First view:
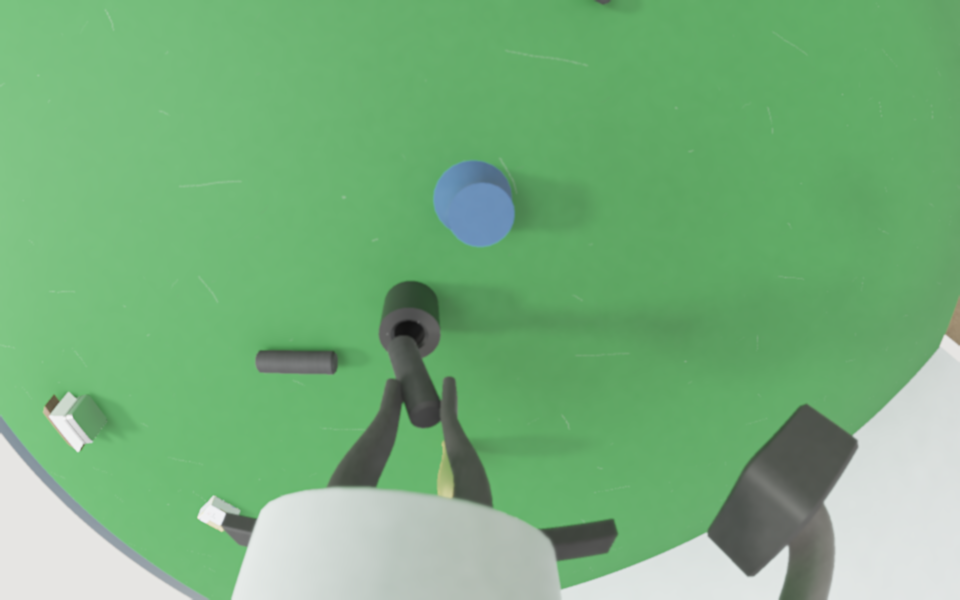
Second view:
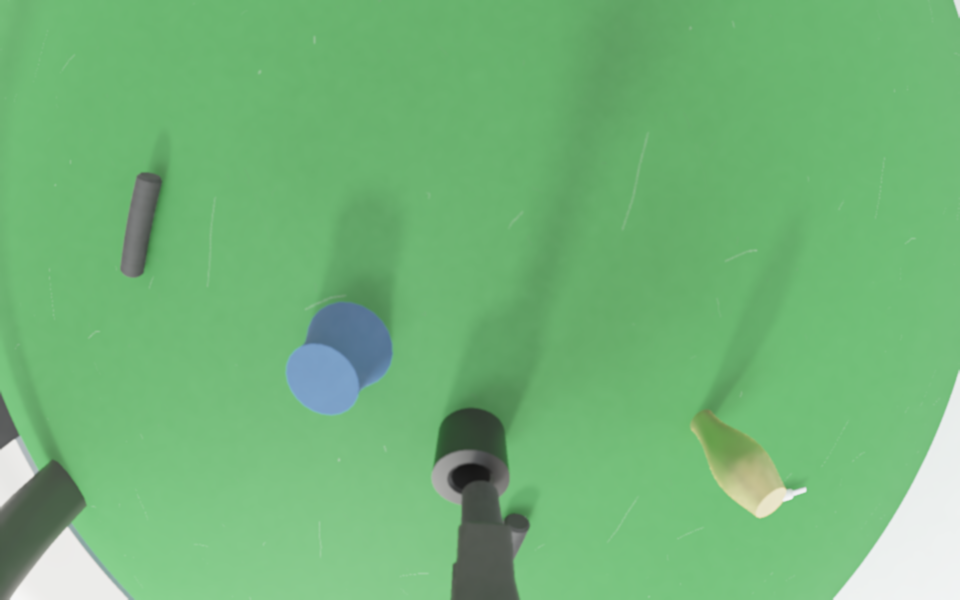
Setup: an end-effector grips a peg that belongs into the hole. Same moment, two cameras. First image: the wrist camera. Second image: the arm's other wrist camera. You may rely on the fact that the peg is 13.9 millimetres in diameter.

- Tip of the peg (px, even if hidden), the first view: x=401, y=346
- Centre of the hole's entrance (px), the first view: x=409, y=335
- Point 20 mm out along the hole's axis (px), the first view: x=408, y=361
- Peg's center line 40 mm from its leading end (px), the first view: x=422, y=401
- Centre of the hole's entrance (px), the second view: x=470, y=480
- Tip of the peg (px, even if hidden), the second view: x=480, y=494
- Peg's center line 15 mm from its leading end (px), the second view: x=481, y=516
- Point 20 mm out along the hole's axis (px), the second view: x=470, y=518
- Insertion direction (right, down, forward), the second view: [-0.01, -0.27, 0.96]
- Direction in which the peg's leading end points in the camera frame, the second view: [-0.03, -0.03, 1.00]
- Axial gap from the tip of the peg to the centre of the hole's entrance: 3 mm
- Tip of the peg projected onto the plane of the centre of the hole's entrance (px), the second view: x=479, y=488
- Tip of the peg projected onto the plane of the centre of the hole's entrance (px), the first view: x=401, y=343
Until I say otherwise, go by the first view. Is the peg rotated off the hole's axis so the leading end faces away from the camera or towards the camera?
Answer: Away
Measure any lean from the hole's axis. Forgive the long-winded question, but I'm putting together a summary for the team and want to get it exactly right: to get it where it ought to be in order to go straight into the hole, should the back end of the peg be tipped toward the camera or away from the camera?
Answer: Away
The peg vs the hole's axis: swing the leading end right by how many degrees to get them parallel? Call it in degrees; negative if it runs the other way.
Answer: 13.6
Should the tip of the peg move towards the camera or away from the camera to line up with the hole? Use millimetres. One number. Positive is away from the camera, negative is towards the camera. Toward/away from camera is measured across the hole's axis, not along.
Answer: -5
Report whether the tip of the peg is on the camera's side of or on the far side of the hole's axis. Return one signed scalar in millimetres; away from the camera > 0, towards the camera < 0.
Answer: 5
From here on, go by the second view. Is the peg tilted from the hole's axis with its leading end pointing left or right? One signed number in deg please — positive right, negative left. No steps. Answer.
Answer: -1.1
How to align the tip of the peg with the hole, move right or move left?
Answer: Left
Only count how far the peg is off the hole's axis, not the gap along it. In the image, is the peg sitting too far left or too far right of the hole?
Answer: Right
